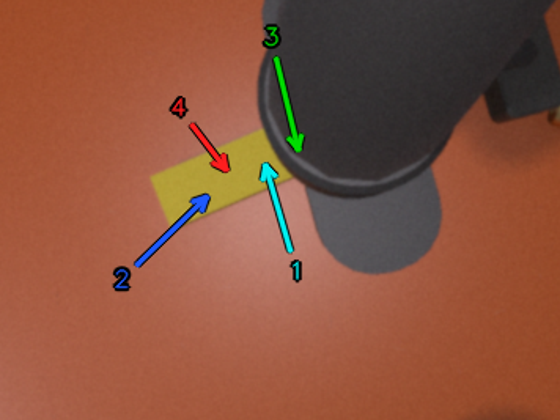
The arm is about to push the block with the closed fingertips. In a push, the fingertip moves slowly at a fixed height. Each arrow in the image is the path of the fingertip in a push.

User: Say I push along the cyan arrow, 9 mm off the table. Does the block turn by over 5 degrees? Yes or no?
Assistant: Yes
